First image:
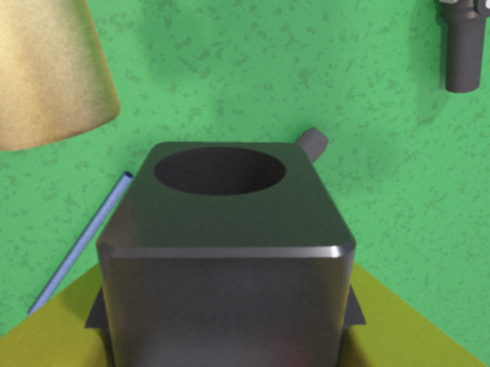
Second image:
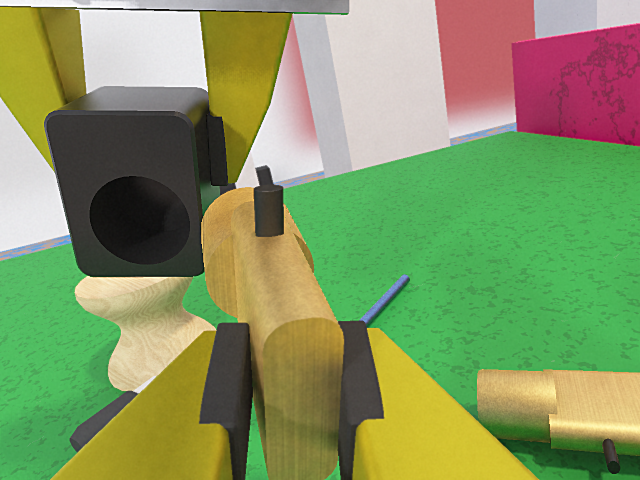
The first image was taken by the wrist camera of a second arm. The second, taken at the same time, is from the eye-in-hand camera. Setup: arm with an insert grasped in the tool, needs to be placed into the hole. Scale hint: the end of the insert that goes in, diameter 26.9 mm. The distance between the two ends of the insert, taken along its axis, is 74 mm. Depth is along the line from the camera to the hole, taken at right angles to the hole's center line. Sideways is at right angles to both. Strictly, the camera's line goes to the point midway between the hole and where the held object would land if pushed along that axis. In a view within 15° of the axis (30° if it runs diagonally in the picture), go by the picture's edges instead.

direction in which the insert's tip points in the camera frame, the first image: [0.18, 0.89, 0.42]
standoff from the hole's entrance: 0.98 cm
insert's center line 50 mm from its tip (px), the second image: (277, 326)
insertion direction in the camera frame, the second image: [-0.05, -0.46, 0.89]
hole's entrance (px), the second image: (140, 222)
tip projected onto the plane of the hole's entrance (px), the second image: (249, 214)
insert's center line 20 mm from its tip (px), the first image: (19, 28)
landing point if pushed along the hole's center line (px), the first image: (67, 170)

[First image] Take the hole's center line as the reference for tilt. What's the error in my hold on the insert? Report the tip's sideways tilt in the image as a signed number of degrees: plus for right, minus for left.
12°

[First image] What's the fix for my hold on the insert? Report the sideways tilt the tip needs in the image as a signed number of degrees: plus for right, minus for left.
-12°
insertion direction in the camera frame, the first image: [-0.02, 0.91, 0.41]
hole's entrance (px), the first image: (220, 167)
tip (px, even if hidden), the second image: (246, 228)
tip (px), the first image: (60, 127)
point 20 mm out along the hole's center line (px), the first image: (220, 79)

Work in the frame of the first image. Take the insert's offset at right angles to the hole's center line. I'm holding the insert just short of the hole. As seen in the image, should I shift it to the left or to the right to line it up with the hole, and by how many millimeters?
To the right, 33.7 mm

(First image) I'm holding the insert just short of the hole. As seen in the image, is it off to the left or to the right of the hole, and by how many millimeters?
To the left, 33.7 mm
